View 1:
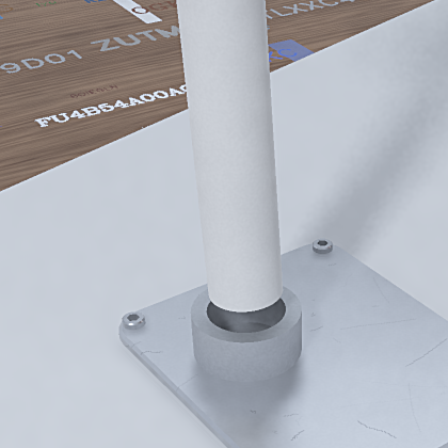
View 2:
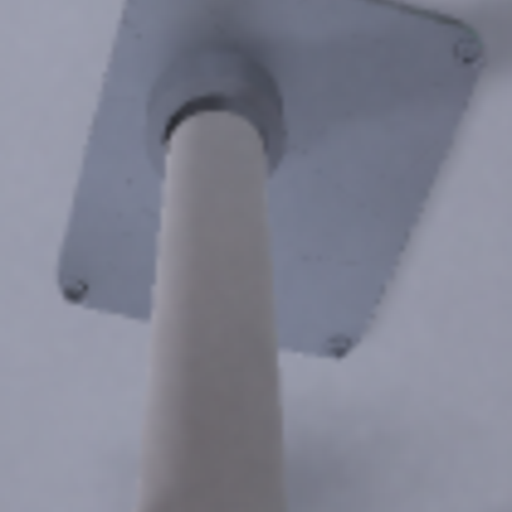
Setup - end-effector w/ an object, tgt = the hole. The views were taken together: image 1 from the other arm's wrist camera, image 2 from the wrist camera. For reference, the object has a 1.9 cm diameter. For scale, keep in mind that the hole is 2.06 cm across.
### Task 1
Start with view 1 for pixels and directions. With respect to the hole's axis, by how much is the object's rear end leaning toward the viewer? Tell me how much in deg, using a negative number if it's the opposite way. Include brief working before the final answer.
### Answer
If it were straight, the object would be seen about 56° from end-on
It's seen about 57° from end-on
Its rear end leans 57 - 56 = 1° away from the viewer, so its tip points toward the viewer
Answer: -1
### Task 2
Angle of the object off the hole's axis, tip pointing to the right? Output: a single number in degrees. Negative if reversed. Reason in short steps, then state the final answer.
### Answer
Tip at [245, 291]
50 mm back along its center line: [230, 108]
If it were straight, that would be at [238, 109]
The difference has a component of 8.3 px to the left
At about 4.39 px/mm, that's 8.3 / 4.39 = 1.9 mm
Its rear end leans asin(1.9 / 50) = 2° that way, so its tip points to the right
Answer: +2
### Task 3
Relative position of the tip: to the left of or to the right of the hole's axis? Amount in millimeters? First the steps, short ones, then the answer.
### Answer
Tip at [245, 291], hole at [246, 309]
Gap along the axis ≈ 5.7 mm
Pushed straight in, it lands at [246, 309]
Its miss has a component of 0.2 px to the right
Scale that way ≈ 3.87 px/mm
Offset = 0.2 / 3.87 = 0.1 mm
Answer: Right, 0.1 mm
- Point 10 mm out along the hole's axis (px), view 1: [245, 277]
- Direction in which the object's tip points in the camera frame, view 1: [0.02, 0.83, 0.56]
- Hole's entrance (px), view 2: [215, 139]
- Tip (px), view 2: [215, 154]
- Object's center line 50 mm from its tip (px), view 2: [214, 300]
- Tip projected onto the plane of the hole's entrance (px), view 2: [215, 139]
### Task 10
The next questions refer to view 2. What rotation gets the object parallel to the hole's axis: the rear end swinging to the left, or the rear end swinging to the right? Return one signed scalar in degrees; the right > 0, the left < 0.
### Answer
+1
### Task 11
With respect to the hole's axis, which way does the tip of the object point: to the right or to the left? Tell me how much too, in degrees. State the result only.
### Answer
Right, 1°
